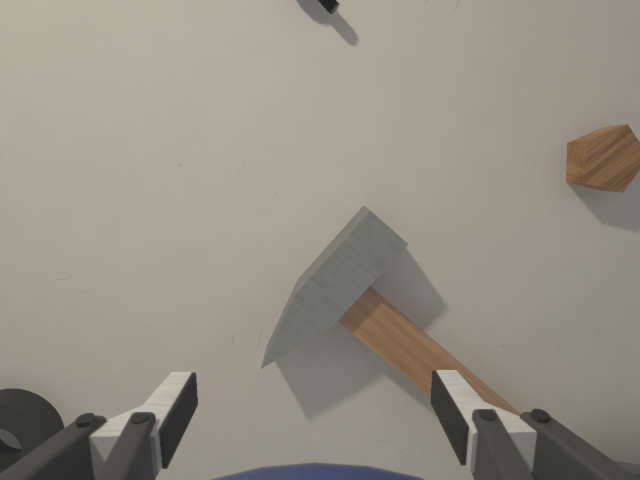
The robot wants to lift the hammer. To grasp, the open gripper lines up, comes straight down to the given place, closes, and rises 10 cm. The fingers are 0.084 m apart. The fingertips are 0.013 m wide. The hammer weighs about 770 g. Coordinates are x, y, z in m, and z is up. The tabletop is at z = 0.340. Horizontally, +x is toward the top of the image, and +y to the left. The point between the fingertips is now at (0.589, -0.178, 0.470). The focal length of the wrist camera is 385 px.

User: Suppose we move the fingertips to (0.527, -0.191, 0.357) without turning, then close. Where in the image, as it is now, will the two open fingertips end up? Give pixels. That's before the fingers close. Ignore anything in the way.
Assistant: (271, 376) and (395, 375)

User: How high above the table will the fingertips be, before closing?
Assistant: 0.017 m

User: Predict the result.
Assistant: A finger hits the hammer on the way in.
